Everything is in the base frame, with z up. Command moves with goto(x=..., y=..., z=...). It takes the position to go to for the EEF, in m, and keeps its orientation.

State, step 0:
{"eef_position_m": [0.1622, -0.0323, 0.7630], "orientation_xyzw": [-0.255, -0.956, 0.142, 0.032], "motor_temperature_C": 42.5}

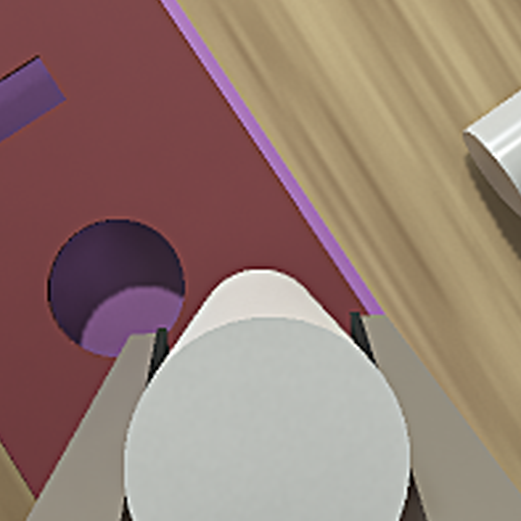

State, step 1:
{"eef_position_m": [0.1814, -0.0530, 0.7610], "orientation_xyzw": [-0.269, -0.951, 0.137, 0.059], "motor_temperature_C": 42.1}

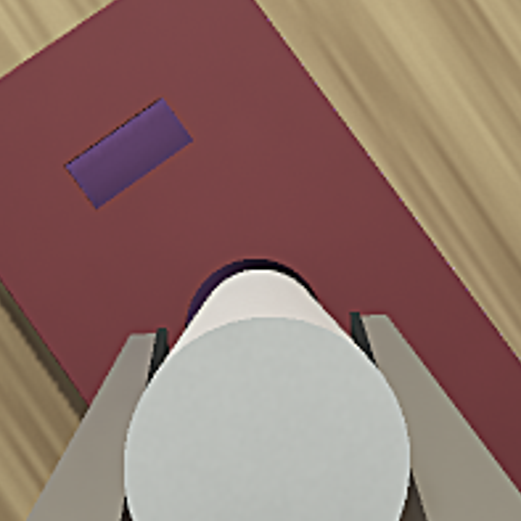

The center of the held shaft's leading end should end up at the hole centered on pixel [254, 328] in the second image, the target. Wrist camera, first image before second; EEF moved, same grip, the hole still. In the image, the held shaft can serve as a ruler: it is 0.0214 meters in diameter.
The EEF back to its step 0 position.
goto(x=0.1622, y=-0.0323, z=0.7630)
